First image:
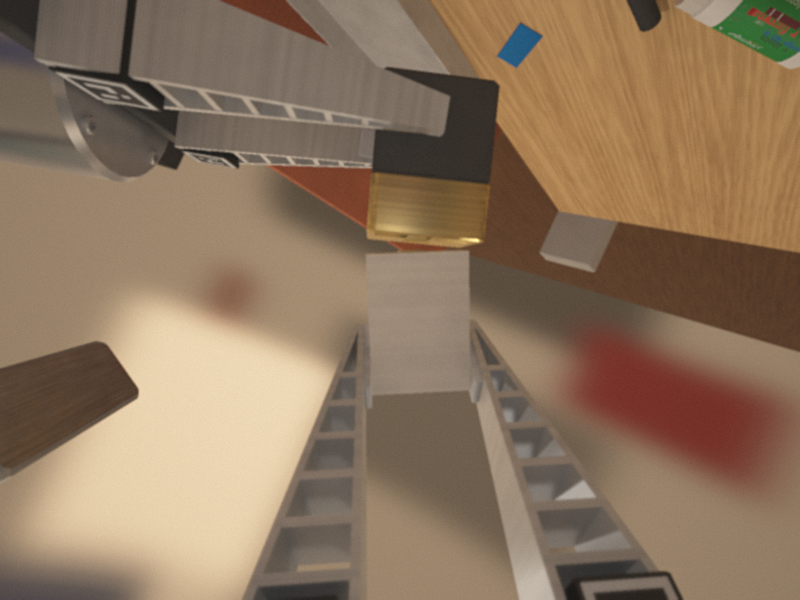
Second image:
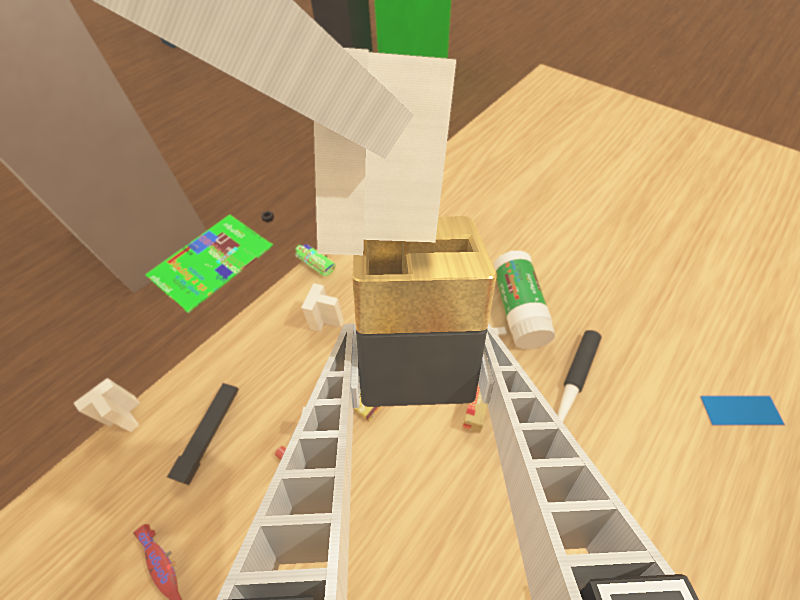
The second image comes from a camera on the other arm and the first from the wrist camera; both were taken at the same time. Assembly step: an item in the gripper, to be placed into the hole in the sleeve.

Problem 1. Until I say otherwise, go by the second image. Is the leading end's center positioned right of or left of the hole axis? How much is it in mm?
Left, 10.9 mm
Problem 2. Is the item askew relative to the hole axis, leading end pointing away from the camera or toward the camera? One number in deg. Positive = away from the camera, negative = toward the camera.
-8
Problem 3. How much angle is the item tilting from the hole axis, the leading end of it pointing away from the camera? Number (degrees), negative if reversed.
-8
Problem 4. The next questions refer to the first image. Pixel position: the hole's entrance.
(419, 240)
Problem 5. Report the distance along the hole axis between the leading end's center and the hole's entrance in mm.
4.4 mm
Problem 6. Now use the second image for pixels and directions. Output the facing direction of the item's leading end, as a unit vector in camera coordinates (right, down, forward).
[-0.07, 0.88, 0.47]
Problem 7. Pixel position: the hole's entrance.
(419, 243)
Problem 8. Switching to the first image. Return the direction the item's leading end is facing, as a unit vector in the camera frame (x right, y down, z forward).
[-0.03, -0.99, -0.15]
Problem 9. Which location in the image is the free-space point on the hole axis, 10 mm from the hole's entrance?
(416, 269)
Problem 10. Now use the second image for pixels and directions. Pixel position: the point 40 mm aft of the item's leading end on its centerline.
(386, 58)
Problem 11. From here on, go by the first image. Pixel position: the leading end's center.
(413, 251)
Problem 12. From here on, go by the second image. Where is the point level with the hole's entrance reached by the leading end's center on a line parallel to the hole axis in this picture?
(379, 249)
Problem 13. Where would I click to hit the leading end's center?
(378, 234)
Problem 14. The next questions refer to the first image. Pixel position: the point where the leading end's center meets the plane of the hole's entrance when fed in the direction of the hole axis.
(414, 236)
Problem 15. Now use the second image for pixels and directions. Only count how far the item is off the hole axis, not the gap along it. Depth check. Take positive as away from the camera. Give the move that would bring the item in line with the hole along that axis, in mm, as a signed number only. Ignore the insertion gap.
+3.5
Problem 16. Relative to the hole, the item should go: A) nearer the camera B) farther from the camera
B
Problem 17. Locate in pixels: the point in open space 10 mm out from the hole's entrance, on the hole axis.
(420, 209)
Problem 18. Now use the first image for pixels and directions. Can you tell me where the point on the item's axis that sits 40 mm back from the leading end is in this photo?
(416, 374)
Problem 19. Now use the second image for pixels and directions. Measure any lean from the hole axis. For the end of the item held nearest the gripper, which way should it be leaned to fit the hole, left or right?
left
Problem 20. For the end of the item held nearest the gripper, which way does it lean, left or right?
right
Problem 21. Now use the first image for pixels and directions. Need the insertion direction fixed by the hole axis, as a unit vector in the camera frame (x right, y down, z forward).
[0.09, -0.99, -0.07]
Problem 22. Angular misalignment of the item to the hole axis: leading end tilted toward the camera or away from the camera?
Toward
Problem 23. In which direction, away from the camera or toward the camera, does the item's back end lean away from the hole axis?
Away
